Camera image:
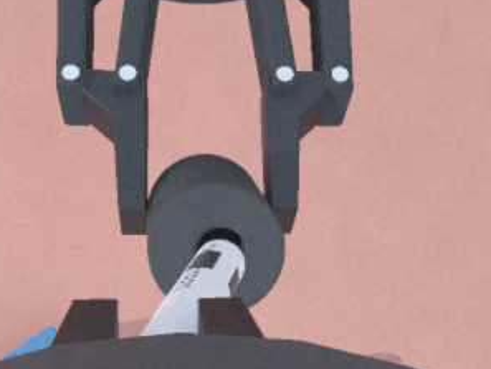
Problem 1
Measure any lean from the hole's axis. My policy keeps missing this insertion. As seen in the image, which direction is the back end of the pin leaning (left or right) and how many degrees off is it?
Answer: Left, 13 degrees
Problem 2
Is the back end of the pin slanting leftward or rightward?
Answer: It slants leftward.
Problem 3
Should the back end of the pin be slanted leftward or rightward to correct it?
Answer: It should be slanted rightward.
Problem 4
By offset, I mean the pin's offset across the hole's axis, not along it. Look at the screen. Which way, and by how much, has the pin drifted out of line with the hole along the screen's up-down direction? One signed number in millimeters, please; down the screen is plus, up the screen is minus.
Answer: -1.7 mm
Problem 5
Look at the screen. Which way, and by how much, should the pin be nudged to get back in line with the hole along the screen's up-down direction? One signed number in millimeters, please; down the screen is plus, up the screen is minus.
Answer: +1.7 mm
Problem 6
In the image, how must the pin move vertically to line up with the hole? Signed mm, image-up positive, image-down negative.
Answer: -1.7 mm
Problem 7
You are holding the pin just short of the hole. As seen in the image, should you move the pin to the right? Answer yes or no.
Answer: Yes
